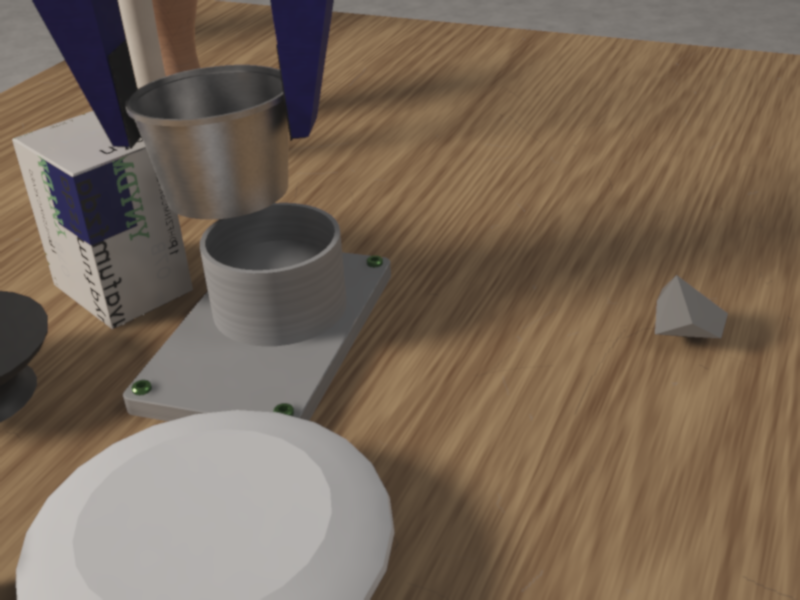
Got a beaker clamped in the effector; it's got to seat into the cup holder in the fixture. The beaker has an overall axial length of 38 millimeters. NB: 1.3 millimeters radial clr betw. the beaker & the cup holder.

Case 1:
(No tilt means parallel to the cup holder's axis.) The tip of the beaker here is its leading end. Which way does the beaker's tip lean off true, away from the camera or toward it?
Toward

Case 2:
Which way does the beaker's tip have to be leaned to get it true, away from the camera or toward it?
Away

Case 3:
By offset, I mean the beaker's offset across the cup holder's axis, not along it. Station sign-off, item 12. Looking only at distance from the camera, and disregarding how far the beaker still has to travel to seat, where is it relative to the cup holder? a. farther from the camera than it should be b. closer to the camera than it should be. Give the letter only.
a

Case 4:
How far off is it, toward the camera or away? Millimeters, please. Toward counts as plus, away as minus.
-15.9 mm

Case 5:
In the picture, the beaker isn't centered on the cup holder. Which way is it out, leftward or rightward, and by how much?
Leftward, 12.3 mm
